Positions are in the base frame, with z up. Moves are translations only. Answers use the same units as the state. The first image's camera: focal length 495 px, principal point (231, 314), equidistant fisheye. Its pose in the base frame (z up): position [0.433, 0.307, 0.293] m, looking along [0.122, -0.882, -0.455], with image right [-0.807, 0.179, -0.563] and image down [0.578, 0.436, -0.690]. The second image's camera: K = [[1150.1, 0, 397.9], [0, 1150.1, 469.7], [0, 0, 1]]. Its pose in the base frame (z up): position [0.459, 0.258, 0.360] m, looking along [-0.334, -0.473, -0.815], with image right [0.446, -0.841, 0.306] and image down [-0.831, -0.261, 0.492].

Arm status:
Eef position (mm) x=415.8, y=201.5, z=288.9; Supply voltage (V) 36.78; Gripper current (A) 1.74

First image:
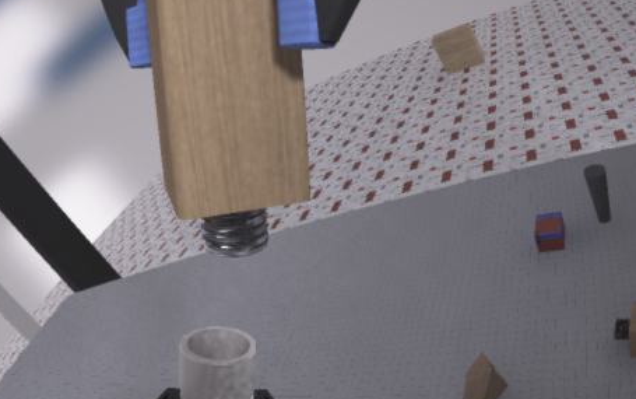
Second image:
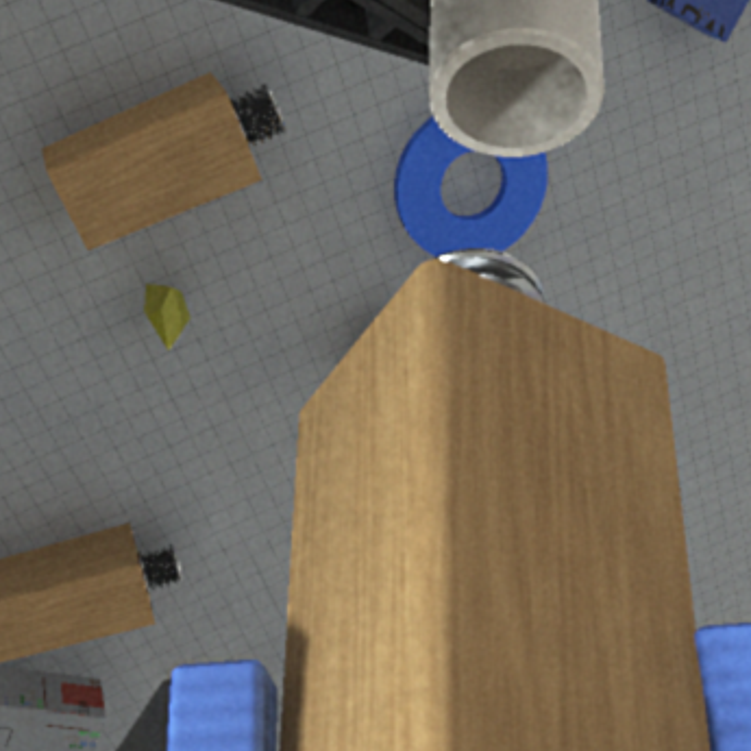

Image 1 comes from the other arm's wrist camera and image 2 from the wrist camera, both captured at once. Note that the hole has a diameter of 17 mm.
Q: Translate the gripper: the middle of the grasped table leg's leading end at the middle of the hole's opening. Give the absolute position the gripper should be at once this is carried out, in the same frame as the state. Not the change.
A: x=435.6, y=197.1, z=267.4
